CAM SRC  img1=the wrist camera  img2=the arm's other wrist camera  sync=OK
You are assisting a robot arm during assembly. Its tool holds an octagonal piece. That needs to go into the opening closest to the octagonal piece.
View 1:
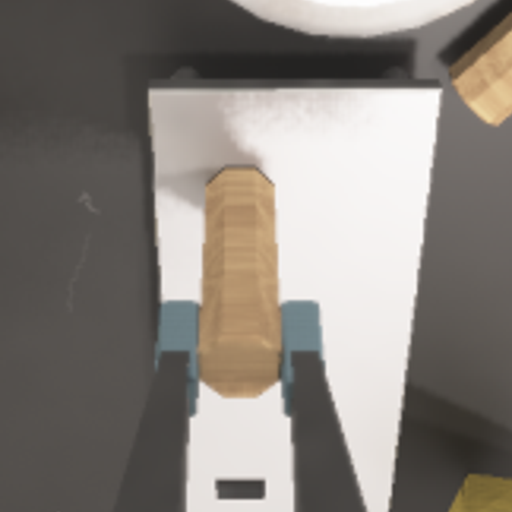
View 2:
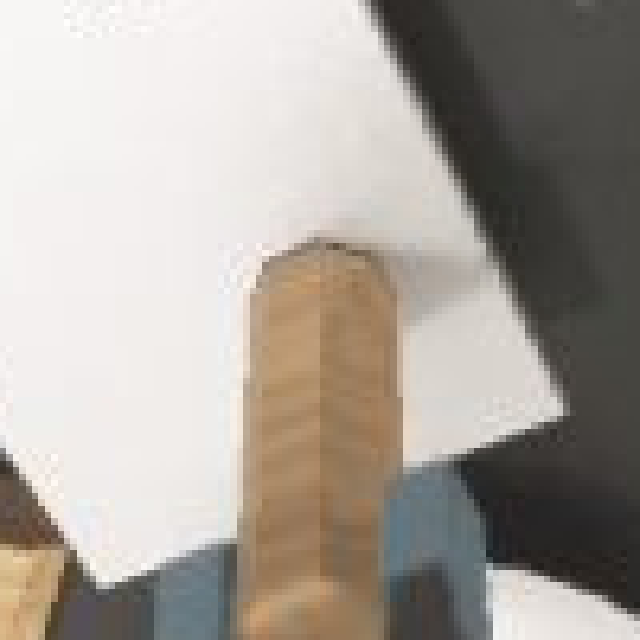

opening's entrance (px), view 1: (240, 196)
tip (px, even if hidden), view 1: (240, 196)
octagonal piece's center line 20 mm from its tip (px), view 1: (240, 266)
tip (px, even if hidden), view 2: (322, 305)
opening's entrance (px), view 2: (322, 304)
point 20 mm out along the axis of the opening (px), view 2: (321, 445)
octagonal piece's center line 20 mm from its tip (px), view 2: (322, 446)
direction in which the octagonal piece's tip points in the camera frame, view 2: [0.00, -0.63, 0.78]
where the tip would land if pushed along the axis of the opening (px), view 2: (322, 304)
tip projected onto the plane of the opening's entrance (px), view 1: (240, 196)
